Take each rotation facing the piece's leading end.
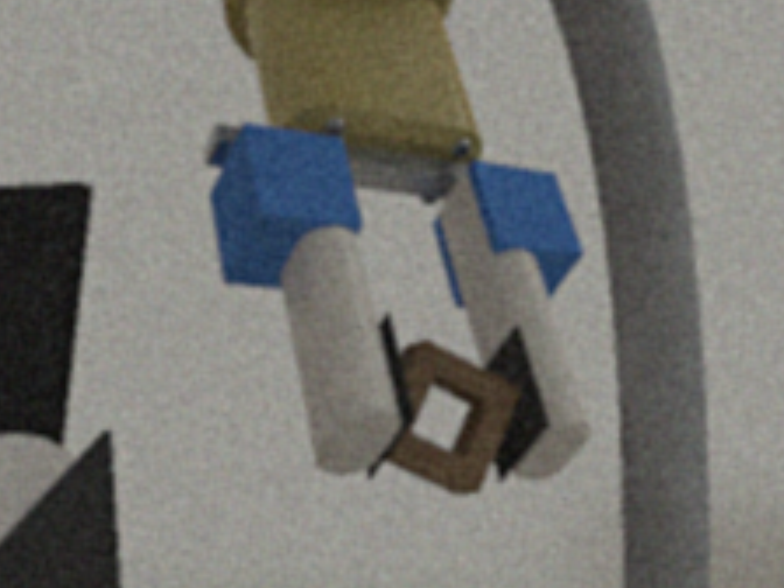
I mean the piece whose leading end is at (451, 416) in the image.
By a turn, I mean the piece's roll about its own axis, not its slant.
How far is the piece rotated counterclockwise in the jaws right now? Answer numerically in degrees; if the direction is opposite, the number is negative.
-23

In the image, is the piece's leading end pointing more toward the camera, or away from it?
toward
